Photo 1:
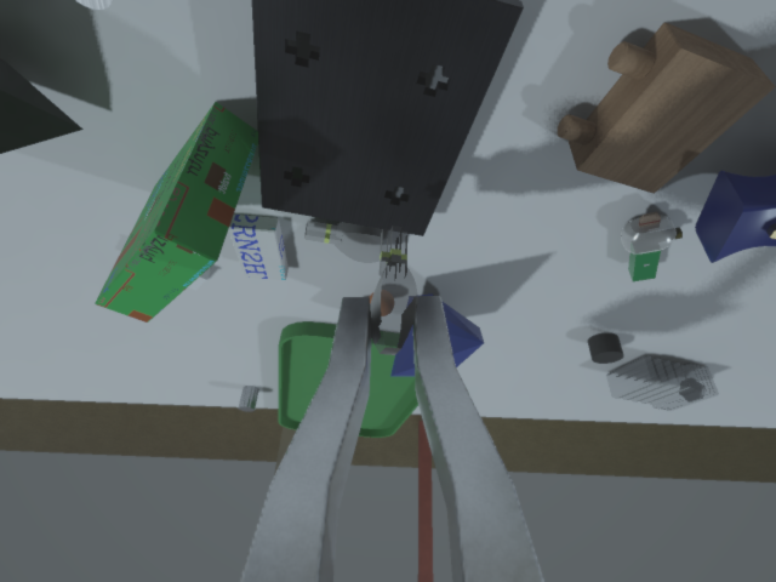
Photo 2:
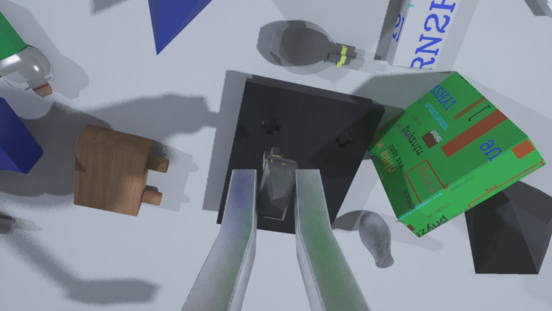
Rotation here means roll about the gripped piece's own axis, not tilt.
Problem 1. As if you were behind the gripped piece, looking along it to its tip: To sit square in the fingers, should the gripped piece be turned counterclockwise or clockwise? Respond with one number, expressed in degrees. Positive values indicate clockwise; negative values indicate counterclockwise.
-14
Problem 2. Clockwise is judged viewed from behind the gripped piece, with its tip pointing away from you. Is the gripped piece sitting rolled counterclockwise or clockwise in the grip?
Clockwise
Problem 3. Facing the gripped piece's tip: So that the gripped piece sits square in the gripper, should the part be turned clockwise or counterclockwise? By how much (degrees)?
Clockwise, 14°
